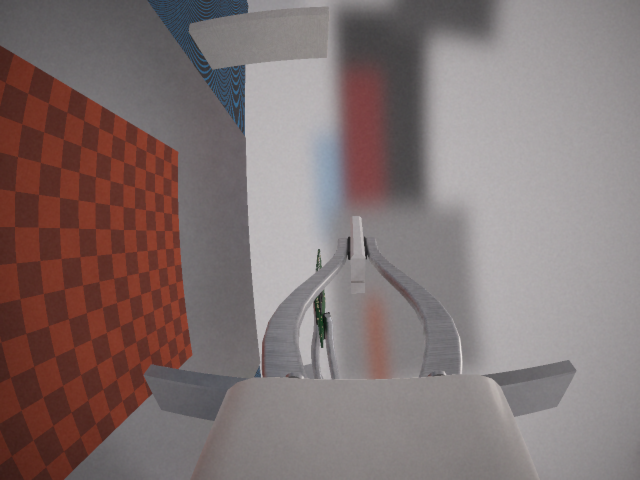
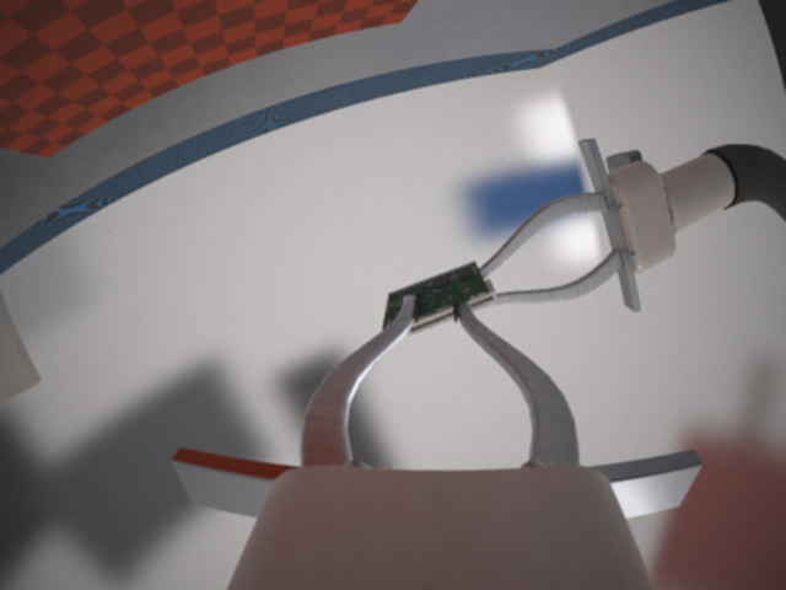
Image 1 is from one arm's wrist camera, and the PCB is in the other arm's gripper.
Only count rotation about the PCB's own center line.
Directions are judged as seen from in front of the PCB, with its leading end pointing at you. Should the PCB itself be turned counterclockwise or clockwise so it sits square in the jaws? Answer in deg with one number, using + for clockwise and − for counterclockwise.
-21

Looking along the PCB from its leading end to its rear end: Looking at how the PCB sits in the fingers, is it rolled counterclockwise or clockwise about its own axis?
clockwise

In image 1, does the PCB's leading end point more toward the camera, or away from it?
toward

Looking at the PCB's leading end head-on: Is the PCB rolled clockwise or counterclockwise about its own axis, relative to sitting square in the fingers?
clockwise

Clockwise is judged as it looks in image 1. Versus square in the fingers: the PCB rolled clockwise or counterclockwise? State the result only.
clockwise
